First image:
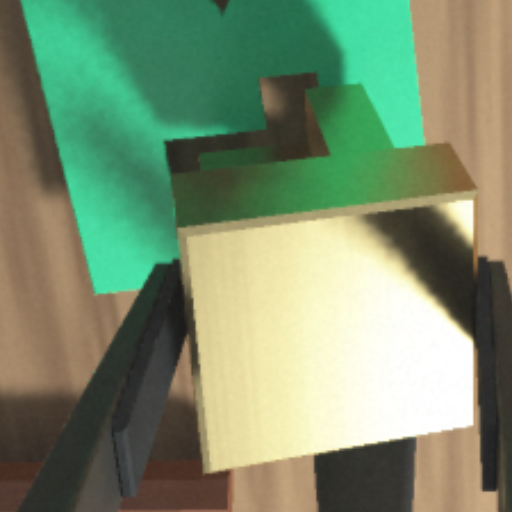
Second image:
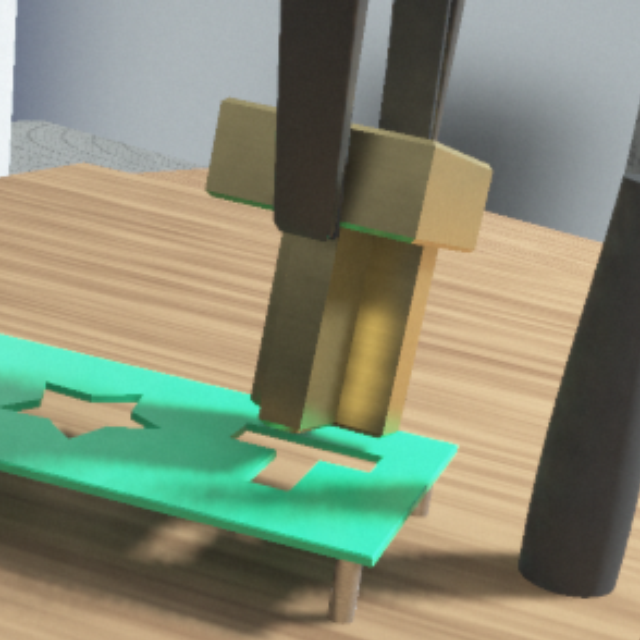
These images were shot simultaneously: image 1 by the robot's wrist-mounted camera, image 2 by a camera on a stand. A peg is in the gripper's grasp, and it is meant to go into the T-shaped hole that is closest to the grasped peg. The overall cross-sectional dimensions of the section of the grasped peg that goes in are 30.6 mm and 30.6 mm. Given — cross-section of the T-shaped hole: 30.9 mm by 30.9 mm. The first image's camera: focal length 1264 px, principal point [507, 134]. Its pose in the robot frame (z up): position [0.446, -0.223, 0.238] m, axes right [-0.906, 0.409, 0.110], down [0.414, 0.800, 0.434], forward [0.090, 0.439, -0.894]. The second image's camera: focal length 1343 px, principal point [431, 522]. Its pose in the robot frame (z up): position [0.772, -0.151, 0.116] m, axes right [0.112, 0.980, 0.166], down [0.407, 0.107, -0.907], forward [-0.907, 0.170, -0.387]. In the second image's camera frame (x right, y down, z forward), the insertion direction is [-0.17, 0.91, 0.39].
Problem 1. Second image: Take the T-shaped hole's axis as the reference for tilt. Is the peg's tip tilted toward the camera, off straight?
Yes.

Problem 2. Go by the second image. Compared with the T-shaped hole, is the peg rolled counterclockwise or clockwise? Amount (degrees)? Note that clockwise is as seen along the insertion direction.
5 degrees clockwise

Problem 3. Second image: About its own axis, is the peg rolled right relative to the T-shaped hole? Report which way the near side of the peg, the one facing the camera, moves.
No

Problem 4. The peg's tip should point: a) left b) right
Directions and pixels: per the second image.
b

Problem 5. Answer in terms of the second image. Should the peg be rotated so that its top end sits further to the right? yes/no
no

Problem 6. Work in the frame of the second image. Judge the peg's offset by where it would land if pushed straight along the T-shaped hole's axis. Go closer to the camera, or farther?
Closer.
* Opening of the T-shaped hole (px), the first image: [247, 153]
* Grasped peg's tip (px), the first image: [283, 163]
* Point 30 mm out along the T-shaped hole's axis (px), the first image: [234, 232]
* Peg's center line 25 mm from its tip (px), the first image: [303, 226]
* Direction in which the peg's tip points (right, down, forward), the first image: [-0.29, -0.42, 0.86]
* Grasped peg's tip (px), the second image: [306, 424]
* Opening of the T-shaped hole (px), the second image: [291, 461]
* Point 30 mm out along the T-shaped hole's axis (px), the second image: [310, 319]
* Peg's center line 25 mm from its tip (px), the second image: [330, 305]
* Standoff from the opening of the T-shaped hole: 5.9 mm
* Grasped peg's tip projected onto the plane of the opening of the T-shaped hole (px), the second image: [302, 450]
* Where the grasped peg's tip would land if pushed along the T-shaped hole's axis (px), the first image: [284, 149]

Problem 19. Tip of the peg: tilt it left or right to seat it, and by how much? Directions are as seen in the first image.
Right by 11°

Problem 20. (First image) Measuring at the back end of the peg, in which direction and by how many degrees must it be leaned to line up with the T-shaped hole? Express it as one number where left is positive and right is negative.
+11°
